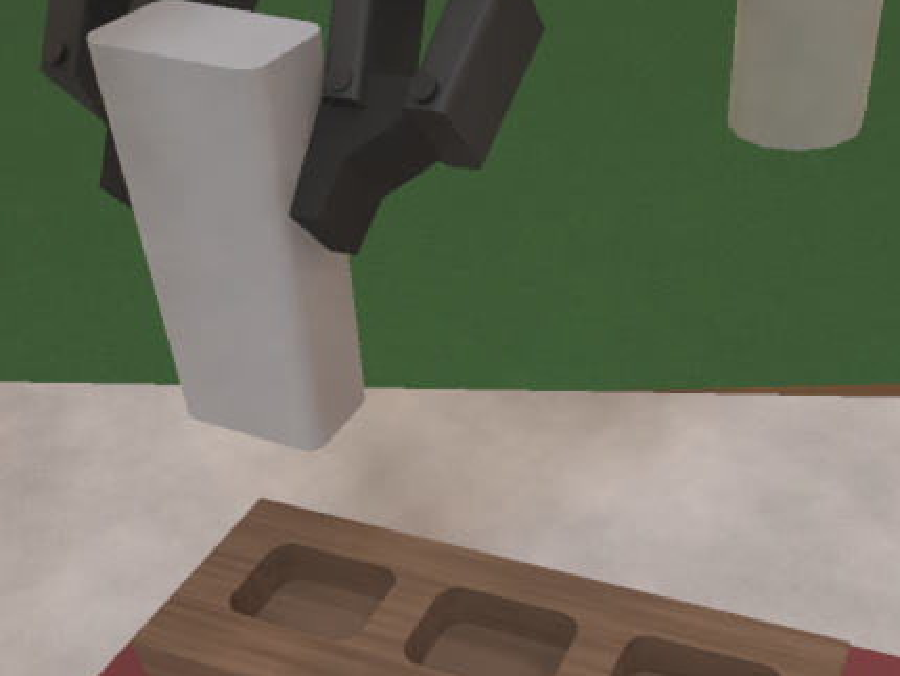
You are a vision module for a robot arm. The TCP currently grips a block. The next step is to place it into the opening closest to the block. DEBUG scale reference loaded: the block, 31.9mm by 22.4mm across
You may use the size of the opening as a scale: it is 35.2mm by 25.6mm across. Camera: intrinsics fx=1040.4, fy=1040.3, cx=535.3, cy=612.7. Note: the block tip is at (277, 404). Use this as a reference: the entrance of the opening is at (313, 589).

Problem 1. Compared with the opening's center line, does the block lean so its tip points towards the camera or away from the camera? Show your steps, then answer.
If it were straight, the block would be seen about 58° from end-on
It's seen about 55° from end-on
Its tail end leans 58 - 55 = 3° towards the camera, so its tip points away from the camera
=> away
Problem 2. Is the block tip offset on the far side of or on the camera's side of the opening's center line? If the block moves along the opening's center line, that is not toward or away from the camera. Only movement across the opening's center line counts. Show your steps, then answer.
Tip at (277, 404), opening at (313, 589)
Gap along the axis ≈ 48.8 mm
Pushed straight in, it lands at (323, 576)
Its miss has a component of 10.2 px away from the camera
Scale that way ≈ 2.8 px/mm
Offset = 10.2 / 2.8 = 3.6 mm
=> far side
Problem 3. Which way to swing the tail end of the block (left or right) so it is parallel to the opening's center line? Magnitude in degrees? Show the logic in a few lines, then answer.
Tip at (277, 404)
50 mm back along its center line: (230, 162)
If it were straight, that would be at (211, 160)
The difference has a component of 17.2 px right
At about 5.93 px/mm, that's 17.2 / 5.93 = 2.9 mm
Its tail end leans asin(2.9 / 50) = 3° that way, so its tip points left
=> 3° left
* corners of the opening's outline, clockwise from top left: (279, 539), (403, 571), (350, 645), (220, 608)
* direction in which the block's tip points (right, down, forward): [-0.02, 0.69, 0.73]
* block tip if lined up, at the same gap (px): (264, 418)
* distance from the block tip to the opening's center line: 4.9 mm
